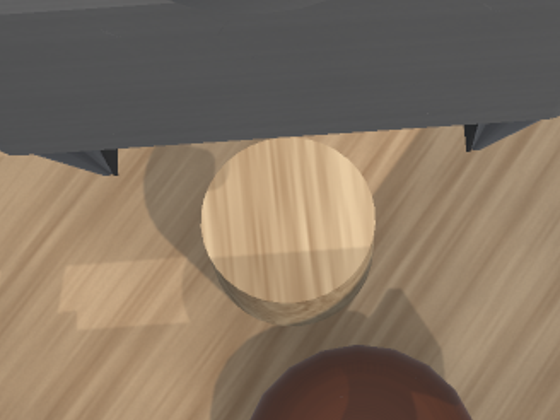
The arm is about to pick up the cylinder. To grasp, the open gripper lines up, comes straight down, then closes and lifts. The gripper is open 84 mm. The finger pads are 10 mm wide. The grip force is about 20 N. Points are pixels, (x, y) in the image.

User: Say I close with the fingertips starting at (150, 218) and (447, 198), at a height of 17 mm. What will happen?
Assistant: It's held firmly, and lifts cleanly.
